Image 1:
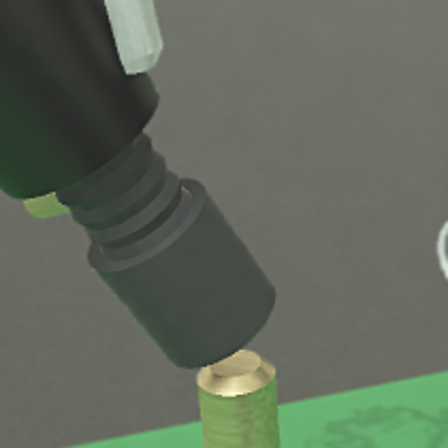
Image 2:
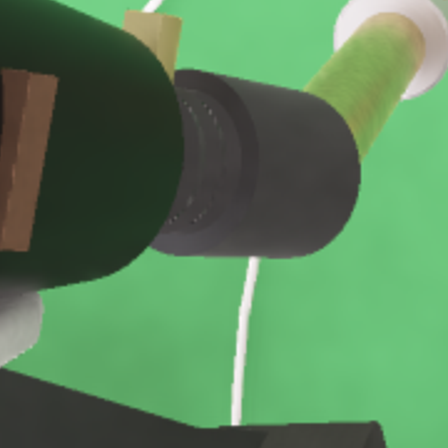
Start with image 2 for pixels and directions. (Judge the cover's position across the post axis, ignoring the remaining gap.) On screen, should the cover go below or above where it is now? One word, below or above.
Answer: below
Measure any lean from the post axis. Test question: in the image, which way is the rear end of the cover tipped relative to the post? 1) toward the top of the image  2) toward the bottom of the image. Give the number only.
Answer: 1
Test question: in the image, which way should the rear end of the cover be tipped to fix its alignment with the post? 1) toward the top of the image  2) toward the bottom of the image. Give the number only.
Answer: 2
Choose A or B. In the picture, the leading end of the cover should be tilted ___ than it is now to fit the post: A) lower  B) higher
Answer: B
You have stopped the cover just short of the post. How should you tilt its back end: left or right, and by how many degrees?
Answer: Right, 19°
